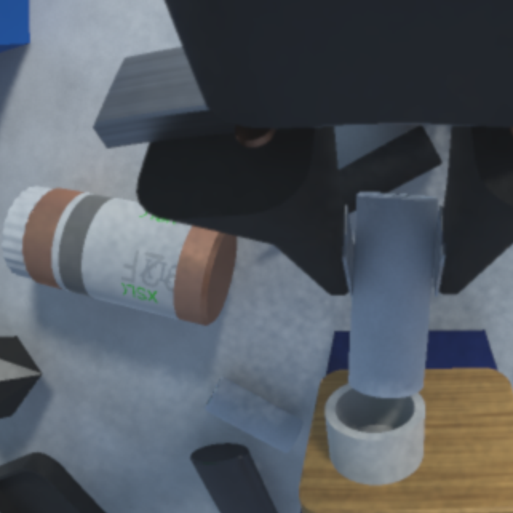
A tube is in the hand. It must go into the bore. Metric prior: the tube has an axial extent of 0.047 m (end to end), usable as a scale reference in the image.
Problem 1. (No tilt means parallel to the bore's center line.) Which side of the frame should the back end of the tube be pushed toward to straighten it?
Left
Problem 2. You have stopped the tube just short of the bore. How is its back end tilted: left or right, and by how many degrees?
Right, 4.5°
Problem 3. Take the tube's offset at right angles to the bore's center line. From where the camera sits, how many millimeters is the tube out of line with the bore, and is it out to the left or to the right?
3.1 mm, to the right
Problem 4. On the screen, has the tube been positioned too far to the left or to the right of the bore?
It has been positioned too far to the right.
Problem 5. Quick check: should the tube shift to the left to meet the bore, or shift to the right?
It should shift to the left.
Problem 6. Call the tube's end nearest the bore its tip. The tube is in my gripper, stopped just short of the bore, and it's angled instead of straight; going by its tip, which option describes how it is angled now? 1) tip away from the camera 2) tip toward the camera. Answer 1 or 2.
2
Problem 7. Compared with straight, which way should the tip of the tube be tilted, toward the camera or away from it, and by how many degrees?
Away from the camera, 11.7°
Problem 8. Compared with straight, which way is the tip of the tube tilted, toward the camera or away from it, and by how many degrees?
Toward the camera, 11.7°
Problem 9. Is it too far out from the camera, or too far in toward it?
Too far in toward the camera, 1.8 mm.
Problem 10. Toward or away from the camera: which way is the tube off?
Toward the camera
